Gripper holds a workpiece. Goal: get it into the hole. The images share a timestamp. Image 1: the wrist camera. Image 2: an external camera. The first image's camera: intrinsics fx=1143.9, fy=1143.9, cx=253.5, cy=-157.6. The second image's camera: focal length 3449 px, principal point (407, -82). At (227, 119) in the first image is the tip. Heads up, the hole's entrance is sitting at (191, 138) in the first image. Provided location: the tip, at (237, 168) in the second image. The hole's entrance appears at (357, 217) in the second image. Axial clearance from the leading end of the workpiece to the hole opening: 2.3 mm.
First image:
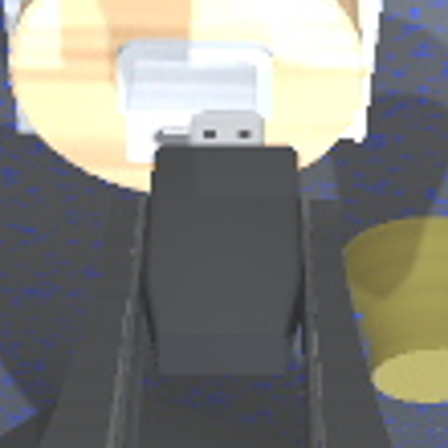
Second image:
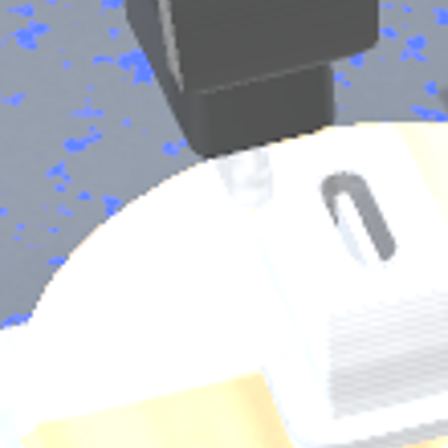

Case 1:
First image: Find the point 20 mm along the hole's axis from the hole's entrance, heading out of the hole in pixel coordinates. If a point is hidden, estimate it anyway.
(183, 291)
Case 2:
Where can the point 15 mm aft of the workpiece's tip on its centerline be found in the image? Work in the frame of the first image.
(224, 232)
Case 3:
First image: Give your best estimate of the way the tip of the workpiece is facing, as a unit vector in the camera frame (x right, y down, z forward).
[0.00, -0.57, 0.83]
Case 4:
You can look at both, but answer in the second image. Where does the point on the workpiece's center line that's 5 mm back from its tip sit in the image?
(231, 100)
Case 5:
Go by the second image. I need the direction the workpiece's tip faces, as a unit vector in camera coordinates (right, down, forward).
[0.04, 0.82, 0.57]
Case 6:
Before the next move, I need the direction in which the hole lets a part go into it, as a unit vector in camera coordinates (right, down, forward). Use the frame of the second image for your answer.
[0.04, 0.82, 0.57]
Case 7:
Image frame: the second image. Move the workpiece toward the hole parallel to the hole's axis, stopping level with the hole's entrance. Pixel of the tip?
(240, 198)
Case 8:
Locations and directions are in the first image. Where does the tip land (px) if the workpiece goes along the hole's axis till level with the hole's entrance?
(228, 103)
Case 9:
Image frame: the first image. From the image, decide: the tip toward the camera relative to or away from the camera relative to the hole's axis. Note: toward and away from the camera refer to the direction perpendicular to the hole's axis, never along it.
toward
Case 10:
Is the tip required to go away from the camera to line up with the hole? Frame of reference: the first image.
yes
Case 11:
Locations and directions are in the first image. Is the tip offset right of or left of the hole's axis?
right
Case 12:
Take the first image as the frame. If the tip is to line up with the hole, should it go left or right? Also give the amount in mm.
4.0 mm left
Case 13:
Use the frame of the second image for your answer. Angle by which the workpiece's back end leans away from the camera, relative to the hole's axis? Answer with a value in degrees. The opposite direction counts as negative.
0
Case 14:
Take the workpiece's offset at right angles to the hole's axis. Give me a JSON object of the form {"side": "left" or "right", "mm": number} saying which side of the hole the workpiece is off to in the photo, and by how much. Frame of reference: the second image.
{"side": "left", "mm": 6.7}
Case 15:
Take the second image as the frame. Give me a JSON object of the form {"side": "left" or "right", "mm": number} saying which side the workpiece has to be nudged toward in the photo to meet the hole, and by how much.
{"side": "right", "mm": 6.7}
